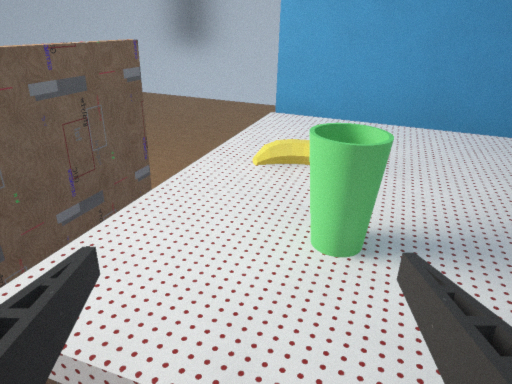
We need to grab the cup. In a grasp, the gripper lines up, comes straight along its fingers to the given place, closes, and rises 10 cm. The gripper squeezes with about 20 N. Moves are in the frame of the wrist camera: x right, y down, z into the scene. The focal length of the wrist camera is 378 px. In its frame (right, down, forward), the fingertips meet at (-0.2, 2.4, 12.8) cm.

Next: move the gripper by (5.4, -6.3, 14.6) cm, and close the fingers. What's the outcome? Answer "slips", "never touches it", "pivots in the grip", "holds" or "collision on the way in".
holds

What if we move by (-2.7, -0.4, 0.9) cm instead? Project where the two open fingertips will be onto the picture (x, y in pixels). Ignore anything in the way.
(35, 243) and (316, 249)

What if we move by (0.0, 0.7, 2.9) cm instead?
(127, 265) and (373, 269)

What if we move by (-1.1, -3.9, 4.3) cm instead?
(114, 157) and (339, 162)

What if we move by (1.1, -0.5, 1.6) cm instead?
(145, 240) and (413, 246)

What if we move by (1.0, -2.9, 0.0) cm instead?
(128, 174) and (429, 181)

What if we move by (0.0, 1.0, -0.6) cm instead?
(90, 294) and (406, 299)
